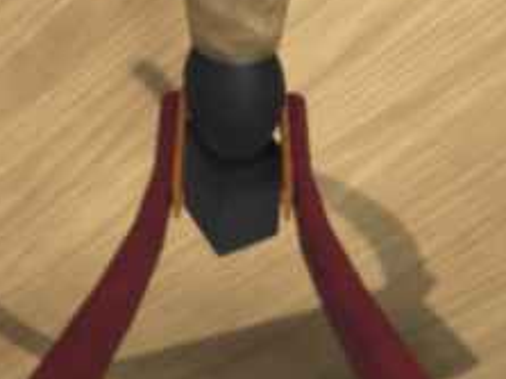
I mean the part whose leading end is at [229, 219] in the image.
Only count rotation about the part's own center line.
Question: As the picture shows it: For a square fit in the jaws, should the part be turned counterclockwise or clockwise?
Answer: clockwise
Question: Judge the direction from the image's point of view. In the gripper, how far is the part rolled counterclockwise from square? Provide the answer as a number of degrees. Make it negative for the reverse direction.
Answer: 29
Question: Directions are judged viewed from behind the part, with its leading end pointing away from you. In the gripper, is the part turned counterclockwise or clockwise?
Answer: counterclockwise
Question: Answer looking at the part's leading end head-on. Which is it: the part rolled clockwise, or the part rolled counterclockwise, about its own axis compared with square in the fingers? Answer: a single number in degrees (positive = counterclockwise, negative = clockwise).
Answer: -29
